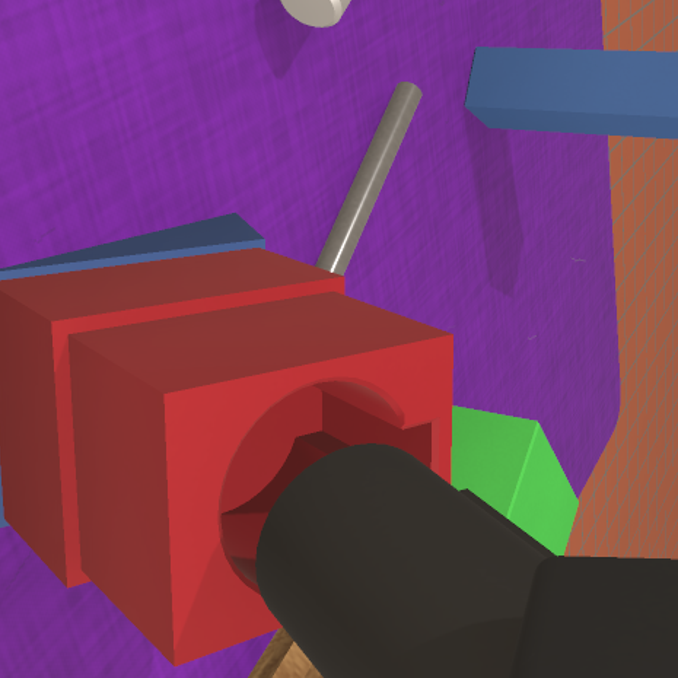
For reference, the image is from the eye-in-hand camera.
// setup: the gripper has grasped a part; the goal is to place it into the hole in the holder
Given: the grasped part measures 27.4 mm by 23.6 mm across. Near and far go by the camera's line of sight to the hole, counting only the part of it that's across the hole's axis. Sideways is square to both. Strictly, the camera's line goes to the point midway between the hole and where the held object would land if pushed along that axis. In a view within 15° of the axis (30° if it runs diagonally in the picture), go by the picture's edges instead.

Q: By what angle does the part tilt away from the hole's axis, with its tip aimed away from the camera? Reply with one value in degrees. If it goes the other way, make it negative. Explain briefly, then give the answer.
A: If it were straight, the part would be seen about 42° from end-on
It's seen about 39° from end-on
Its back end leans 42 - 39 = 3° toward the camera, so its tip points away from the camera
Answer: +3
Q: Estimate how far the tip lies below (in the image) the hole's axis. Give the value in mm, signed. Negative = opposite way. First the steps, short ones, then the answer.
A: Tip at (347, 535), hole at (323, 489)
Gap along the axis ≈ 8.1 mm
Pushed straight in, it lands at (309, 511)
Its miss has a component of 25.2 px down in the image
Scale that way ≈ 8.47 px/mm
Offset = 25.2 / 8.47 = 3.0 mm
Answer: +3.0
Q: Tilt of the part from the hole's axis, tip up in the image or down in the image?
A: up
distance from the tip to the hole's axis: 3.0 mm
